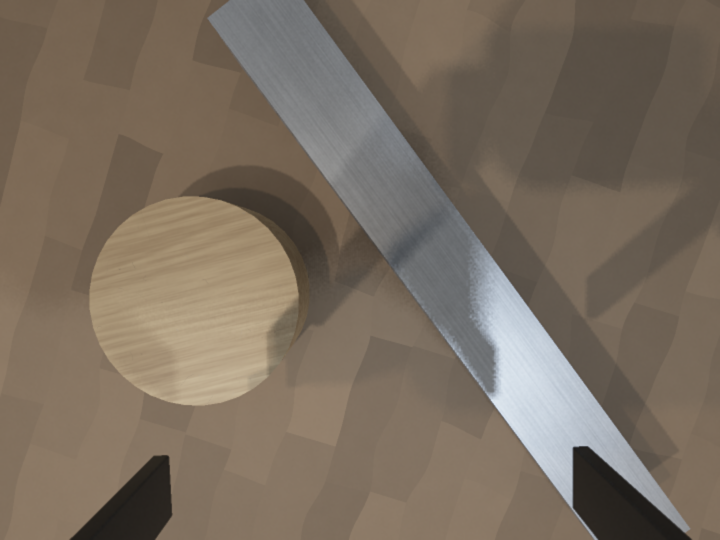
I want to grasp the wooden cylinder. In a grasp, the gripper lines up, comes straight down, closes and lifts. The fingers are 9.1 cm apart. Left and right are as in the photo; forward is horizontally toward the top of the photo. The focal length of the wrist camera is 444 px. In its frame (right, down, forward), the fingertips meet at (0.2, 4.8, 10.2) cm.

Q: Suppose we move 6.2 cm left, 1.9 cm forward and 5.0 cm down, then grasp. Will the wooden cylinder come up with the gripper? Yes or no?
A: Yes
